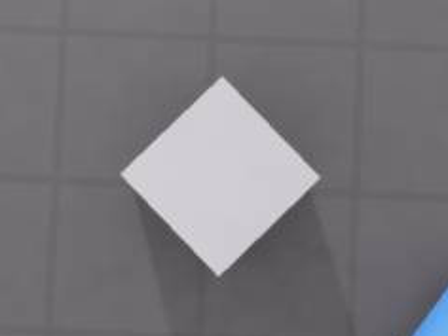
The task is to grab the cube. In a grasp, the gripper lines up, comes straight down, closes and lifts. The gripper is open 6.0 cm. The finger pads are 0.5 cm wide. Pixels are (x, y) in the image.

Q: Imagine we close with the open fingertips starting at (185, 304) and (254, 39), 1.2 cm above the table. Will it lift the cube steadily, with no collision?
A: Yes.
